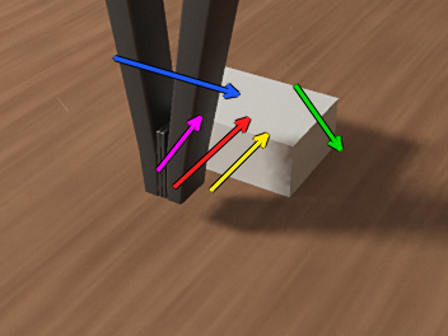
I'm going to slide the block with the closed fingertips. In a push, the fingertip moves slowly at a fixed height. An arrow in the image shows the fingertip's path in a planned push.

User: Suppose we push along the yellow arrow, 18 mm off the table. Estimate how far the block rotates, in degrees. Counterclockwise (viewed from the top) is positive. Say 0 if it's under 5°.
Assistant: 15
